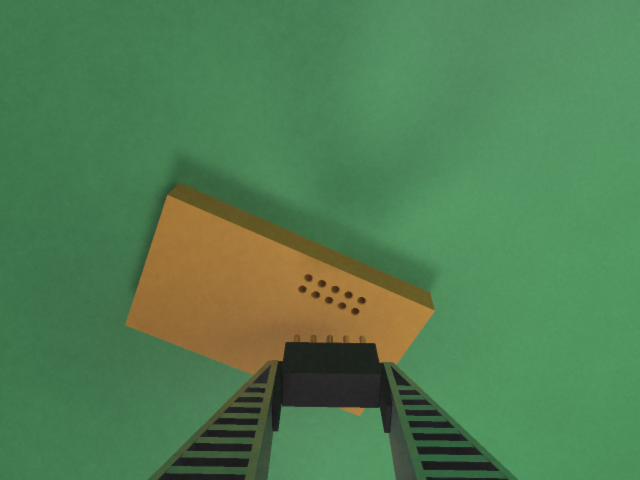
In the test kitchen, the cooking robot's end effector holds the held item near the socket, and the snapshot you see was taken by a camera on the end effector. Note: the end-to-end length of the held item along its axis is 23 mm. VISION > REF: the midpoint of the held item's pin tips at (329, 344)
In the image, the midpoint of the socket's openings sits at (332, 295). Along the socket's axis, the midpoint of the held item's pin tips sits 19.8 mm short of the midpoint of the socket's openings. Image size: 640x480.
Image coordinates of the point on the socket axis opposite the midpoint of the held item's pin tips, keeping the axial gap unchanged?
(329, 330)
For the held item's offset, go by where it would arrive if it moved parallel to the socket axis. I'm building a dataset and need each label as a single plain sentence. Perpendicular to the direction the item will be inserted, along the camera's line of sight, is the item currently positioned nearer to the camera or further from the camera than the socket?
It is positioned further from the camera.
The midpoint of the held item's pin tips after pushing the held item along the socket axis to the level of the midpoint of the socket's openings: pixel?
(332, 308)
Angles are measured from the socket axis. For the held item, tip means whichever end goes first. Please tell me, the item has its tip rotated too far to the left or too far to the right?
Too far to the left.
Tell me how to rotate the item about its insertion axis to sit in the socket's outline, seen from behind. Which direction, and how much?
Clockwise, 24.1 degrees
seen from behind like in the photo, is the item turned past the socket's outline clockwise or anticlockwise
anticlockwise
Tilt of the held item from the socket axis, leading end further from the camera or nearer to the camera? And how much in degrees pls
further, 8.8°
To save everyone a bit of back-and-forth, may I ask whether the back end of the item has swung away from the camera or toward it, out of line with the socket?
Toward
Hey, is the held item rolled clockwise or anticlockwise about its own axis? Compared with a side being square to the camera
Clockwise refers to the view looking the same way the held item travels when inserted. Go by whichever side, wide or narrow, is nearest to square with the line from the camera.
clockwise
